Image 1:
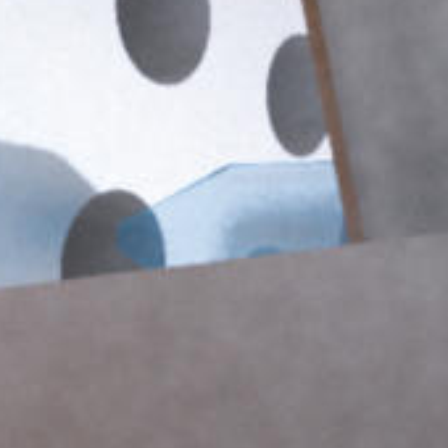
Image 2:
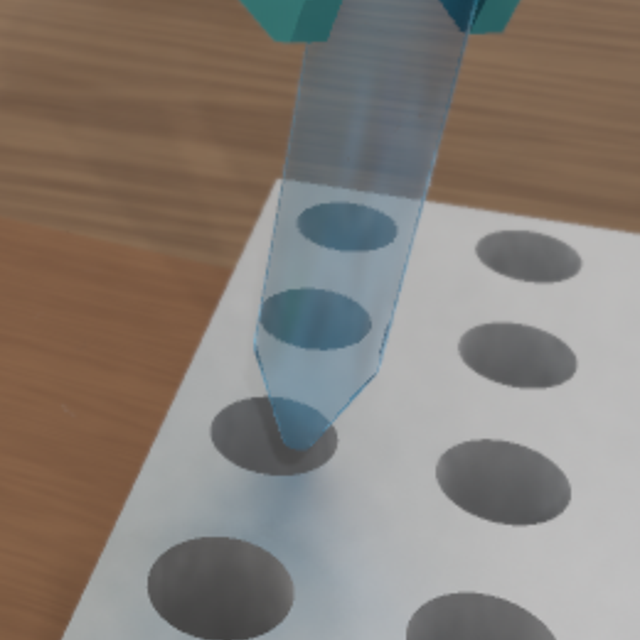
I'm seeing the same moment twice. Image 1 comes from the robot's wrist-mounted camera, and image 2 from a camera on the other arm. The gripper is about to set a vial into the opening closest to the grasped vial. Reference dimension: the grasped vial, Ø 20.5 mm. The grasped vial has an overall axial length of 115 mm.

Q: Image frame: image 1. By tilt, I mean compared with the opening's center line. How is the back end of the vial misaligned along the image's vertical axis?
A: Tilted up

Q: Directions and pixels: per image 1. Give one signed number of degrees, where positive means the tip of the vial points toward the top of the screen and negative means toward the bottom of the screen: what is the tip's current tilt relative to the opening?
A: -3

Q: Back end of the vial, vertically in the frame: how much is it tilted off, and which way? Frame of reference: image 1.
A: 3°, up

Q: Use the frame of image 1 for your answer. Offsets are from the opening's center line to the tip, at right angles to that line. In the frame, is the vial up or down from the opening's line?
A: It's up from the line in the frame.

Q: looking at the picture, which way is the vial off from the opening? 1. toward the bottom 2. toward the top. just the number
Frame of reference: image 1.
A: 2

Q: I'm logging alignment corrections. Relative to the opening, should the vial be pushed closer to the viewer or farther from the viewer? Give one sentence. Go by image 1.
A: It should be pushed closer to the viewer.

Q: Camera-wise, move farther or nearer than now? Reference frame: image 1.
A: Nearer

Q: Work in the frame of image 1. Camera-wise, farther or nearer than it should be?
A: Farther
